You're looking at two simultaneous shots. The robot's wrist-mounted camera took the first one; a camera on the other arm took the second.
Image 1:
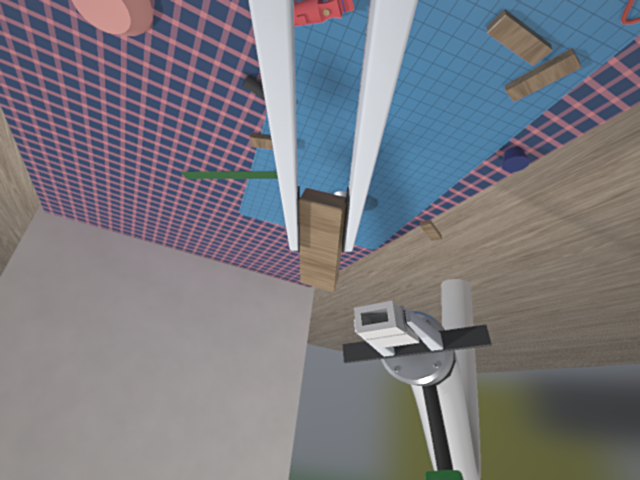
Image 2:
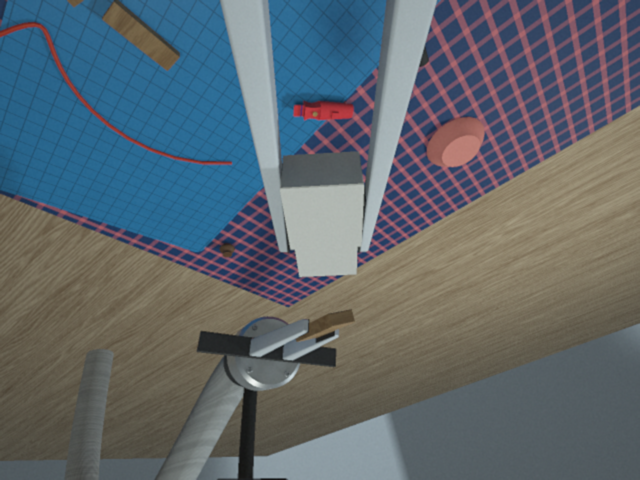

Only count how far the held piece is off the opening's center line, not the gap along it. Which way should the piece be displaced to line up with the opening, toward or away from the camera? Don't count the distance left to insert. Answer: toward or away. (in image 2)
toward
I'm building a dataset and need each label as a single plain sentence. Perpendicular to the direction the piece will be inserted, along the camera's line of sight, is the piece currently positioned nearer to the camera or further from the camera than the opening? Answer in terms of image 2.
It is positioned further from the camera.
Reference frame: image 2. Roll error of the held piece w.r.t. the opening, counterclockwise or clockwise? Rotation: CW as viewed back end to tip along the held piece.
Clockwise
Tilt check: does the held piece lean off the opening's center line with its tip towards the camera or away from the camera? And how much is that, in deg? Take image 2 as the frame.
Towards, 17°
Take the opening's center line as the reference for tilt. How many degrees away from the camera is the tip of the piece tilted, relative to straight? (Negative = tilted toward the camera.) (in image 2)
-17°
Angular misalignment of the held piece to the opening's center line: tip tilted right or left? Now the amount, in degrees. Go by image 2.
Right, 28°
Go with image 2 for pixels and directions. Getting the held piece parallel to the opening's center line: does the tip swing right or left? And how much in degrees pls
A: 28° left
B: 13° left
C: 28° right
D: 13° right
A
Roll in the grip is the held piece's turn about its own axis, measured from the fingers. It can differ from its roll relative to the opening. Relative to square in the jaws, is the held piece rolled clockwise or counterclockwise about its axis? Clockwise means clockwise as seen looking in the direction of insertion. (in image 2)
Clockwise
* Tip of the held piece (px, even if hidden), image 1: (319, 281)
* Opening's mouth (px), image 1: (374, 317)
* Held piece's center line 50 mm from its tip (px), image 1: (322, 206)
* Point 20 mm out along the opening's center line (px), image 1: (362, 309)
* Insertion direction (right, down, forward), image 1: [0.45, 0.38, 0.81]
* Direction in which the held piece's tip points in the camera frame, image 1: [-0.03, 0.67, 0.74]
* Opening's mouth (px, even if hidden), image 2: (327, 261)
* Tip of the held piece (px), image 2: (342, 317)
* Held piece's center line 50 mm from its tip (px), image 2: (308, 333)
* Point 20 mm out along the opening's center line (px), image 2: (329, 286)
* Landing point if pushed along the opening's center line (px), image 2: (340, 250)
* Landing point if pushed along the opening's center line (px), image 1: (363, 309)
